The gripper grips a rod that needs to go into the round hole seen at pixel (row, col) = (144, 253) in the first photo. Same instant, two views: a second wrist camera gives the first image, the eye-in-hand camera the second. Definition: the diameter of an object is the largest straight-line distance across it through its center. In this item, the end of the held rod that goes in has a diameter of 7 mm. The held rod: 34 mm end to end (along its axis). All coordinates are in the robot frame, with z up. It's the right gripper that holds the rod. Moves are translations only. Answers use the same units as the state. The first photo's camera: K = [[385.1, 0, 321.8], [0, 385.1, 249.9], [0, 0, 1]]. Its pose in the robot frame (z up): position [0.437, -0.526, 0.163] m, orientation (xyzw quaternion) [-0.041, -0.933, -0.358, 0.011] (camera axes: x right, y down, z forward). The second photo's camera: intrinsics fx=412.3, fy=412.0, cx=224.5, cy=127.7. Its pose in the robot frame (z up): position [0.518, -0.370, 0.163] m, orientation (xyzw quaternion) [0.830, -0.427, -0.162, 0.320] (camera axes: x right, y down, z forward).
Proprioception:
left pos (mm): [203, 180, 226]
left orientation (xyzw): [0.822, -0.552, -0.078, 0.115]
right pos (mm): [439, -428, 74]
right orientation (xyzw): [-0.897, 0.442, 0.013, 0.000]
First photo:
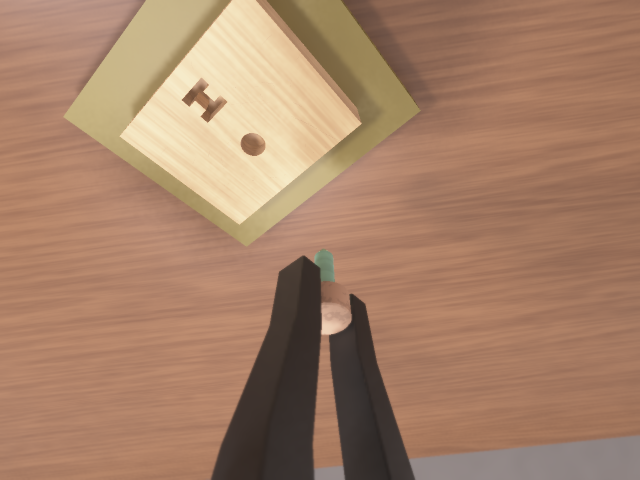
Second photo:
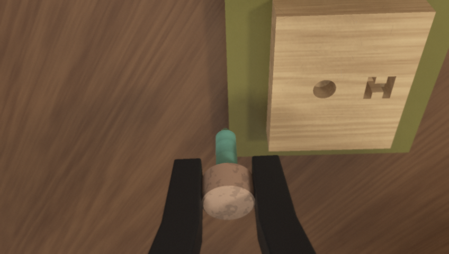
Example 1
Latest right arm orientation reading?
[-0.897, 0.442, 0.013, 0.000]
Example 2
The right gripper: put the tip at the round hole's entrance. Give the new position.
[462, -461, 49]
